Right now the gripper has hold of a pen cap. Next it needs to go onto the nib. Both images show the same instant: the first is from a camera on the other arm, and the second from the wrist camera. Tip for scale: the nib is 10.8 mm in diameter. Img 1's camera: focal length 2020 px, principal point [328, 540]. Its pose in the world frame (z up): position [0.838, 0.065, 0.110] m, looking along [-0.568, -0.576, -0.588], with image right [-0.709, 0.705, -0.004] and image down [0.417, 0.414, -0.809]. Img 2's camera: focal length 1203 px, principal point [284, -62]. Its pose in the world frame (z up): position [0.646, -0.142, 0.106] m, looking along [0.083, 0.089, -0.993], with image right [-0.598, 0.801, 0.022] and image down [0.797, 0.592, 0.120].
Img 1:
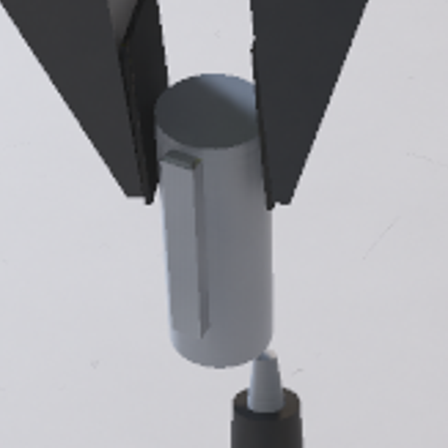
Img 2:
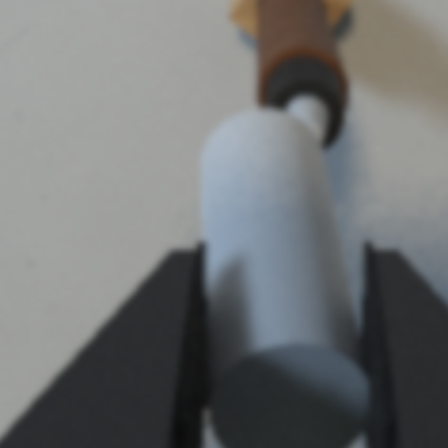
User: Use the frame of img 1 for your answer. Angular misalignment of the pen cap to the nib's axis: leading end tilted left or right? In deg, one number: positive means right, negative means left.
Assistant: 0
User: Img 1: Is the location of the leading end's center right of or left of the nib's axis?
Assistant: left
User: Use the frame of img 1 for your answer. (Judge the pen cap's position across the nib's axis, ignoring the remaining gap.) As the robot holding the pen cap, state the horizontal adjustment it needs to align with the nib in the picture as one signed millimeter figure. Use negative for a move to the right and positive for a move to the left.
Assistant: -6 mm
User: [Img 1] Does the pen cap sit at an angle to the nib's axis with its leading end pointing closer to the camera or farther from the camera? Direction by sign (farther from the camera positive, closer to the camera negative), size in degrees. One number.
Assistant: 16
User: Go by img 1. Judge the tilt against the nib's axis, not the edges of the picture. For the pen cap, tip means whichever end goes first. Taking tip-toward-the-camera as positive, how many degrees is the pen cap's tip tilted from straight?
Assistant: -16 degrees
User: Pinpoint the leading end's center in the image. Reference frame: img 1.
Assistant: [221, 331]
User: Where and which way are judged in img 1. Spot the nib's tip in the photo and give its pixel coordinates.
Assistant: [264, 354]
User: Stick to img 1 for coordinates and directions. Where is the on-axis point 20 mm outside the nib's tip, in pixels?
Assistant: [261, 225]
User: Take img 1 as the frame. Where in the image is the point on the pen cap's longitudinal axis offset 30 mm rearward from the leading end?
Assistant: [215, 165]
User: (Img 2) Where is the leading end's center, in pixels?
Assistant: [262, 161]
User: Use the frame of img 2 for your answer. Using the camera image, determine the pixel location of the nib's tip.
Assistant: [309, 135]
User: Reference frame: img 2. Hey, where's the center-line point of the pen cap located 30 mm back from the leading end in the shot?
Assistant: [282, 340]
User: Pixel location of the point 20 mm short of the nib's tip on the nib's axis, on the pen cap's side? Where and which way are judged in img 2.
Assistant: [317, 190]
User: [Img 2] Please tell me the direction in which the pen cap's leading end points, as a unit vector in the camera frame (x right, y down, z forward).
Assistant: [-0.08, -0.38, 0.92]
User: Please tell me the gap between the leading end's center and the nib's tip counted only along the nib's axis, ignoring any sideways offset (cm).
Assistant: 0.4 cm
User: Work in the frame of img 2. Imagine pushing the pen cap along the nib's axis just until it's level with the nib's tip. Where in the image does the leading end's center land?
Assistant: [262, 150]
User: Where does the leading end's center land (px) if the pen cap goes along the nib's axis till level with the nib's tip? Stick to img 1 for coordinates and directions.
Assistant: [222, 358]
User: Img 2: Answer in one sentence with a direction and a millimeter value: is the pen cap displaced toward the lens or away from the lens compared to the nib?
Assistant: It is displaced 1 mm away from the lens.
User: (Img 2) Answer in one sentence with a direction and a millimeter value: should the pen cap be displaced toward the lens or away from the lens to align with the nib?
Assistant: It should be displaced 1 mm toward the lens.
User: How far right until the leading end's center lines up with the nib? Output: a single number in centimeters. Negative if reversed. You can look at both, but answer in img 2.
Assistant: 0.6
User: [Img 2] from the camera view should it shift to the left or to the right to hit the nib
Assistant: to the right
